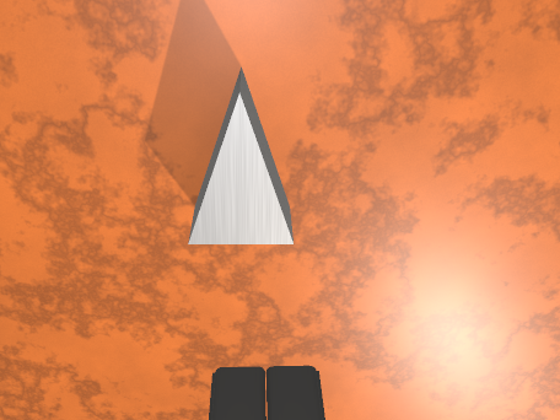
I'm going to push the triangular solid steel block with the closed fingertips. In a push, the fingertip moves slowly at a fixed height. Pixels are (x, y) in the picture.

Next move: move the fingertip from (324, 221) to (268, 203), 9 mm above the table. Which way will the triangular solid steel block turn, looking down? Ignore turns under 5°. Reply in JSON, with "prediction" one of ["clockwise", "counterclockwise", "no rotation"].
{"prediction": "clockwise"}
